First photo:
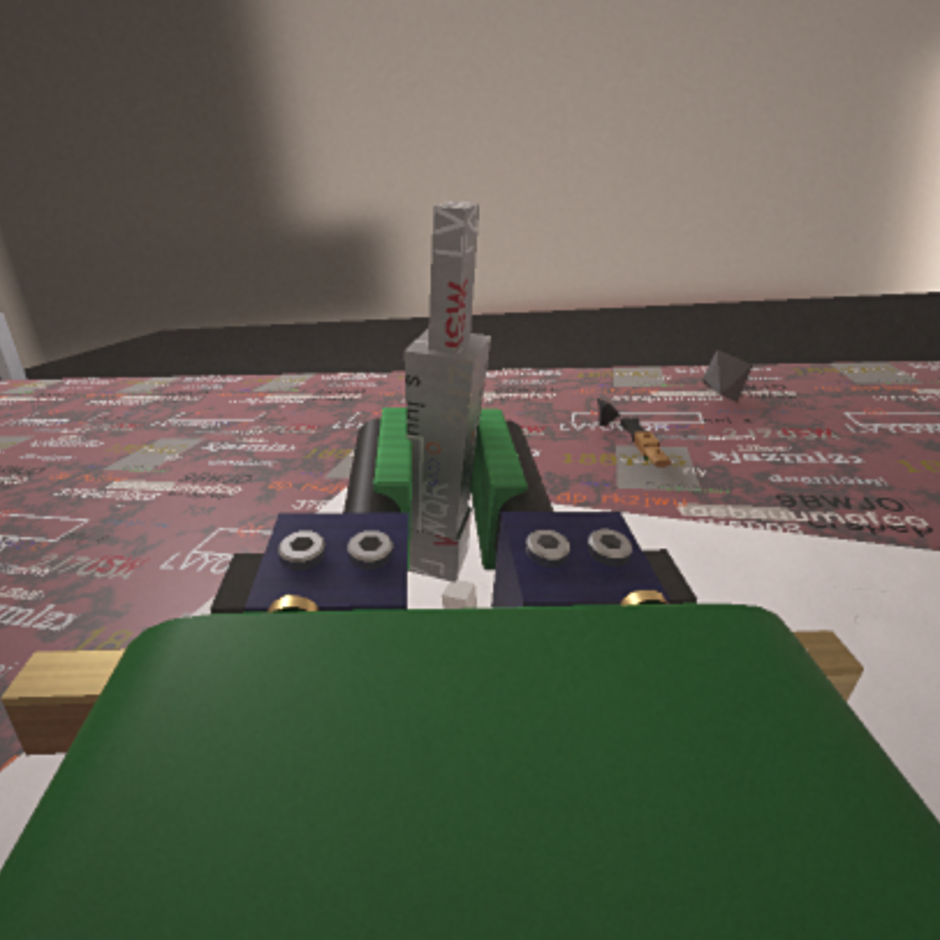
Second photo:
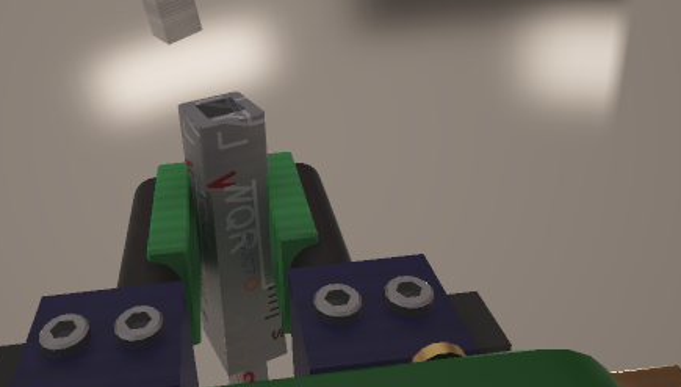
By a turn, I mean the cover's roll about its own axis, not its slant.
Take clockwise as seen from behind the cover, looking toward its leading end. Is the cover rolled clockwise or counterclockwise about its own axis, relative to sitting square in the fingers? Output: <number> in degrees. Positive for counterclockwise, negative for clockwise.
-19
